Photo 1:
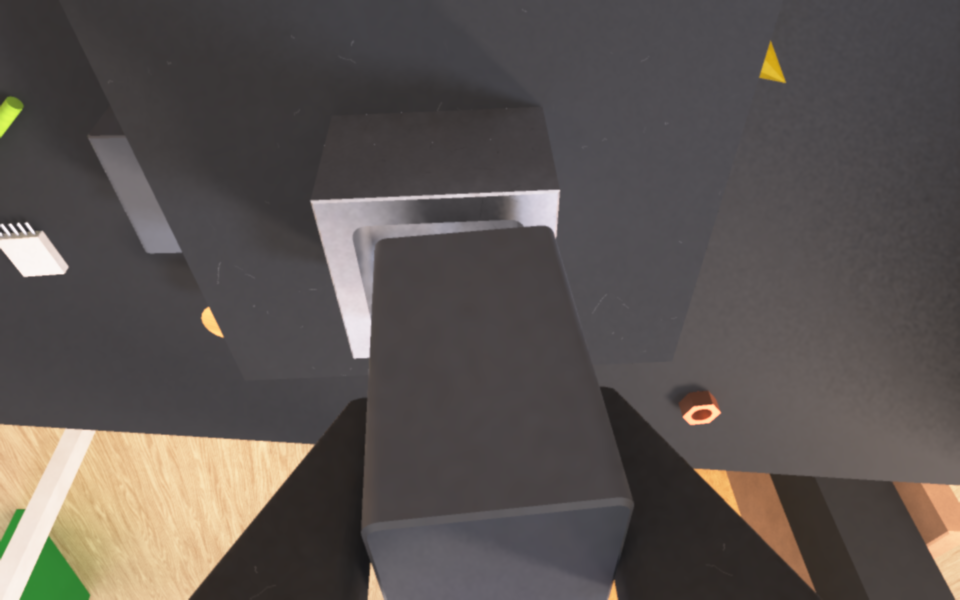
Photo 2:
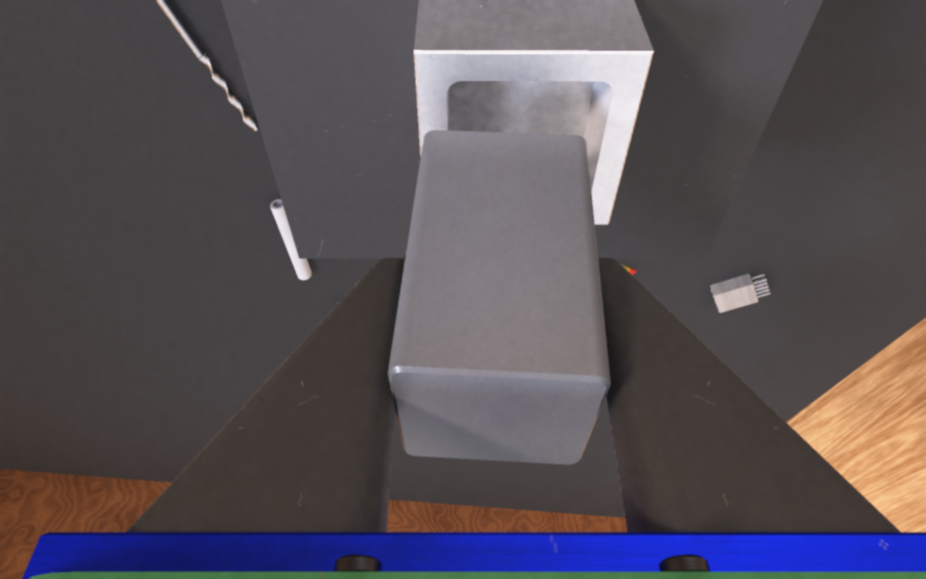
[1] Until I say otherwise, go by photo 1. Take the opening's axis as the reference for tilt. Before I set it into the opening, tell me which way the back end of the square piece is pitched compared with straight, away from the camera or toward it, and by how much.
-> Toward the camera by 3°
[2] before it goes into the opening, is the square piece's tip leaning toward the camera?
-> no
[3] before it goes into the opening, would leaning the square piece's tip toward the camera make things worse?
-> no
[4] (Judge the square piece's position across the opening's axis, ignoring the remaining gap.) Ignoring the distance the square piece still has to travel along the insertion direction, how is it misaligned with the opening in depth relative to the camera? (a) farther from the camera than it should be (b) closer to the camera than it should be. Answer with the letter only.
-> b
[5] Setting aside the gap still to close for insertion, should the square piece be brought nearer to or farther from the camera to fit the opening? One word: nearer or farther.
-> farther
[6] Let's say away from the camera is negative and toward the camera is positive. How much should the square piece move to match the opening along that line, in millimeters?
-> -4.7 mm
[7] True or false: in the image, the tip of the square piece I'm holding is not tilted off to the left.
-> False
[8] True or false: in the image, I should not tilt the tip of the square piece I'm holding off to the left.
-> True
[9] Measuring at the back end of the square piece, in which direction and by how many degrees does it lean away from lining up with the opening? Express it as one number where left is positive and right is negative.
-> -3°
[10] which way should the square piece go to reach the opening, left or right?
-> left
